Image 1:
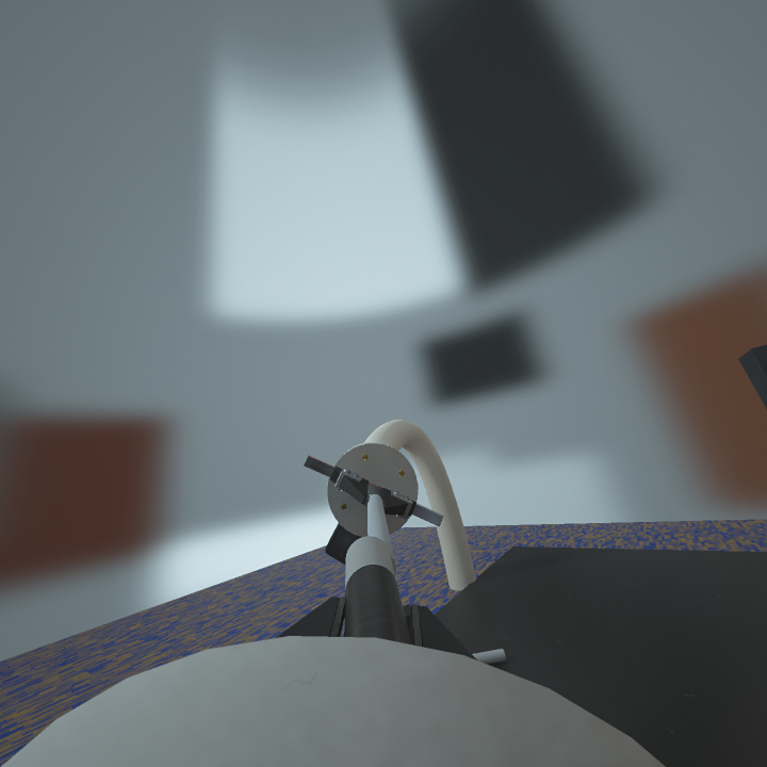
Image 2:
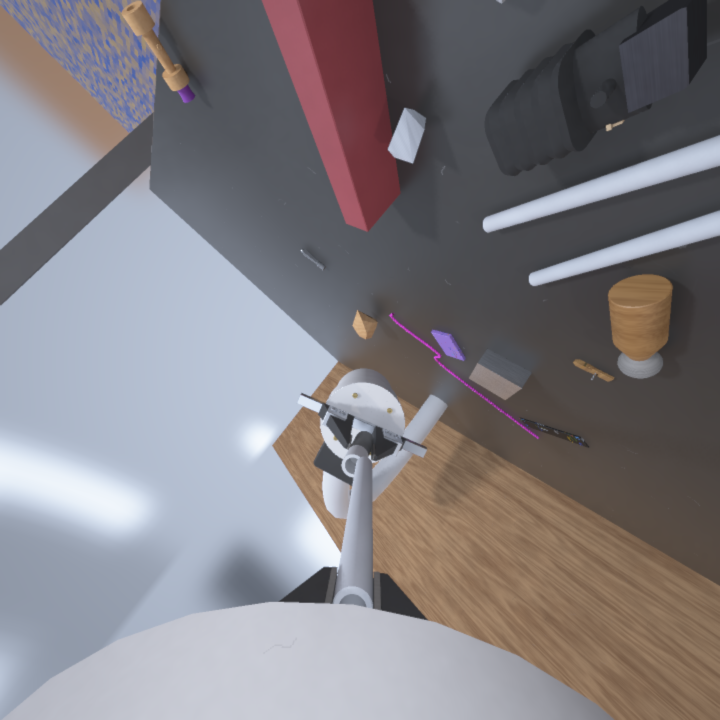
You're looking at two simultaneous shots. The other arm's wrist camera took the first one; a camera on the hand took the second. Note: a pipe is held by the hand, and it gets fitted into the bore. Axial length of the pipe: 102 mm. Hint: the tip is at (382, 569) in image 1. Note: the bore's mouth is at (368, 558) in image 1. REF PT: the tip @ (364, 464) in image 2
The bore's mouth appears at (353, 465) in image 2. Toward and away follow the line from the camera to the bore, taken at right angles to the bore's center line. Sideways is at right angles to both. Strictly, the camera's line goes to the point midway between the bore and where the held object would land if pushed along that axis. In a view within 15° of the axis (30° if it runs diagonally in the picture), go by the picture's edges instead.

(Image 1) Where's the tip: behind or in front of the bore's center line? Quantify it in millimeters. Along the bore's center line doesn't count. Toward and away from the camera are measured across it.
7 mm behind
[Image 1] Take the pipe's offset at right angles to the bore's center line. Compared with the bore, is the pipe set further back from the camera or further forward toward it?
Further back
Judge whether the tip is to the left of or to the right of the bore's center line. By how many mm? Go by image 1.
4 mm right
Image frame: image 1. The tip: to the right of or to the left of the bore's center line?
right
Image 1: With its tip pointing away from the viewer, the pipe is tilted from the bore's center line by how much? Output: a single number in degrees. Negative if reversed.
-9.1
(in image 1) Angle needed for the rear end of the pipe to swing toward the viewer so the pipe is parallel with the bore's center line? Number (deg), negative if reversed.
+9.1
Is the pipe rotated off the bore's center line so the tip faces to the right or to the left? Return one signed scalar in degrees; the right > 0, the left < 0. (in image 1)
-2.1
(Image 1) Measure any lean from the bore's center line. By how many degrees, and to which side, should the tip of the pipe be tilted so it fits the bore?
2.1° to the right
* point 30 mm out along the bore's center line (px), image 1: (363, 518)
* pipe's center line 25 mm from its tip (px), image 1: (379, 542)
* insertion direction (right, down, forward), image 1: [0.12, -0.01, -0.99]
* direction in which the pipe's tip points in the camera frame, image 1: [0.06, -0.16, -0.99]
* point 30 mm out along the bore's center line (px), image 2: (342, 491)
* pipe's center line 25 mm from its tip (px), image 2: (362, 481)
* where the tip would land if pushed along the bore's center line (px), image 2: (365, 462)
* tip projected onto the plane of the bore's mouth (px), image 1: (383, 576)
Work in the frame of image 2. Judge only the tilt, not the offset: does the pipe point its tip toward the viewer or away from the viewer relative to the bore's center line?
away
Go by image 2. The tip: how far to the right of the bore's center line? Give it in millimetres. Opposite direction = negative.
+6
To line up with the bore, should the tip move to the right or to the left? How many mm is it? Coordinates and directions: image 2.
6 mm left
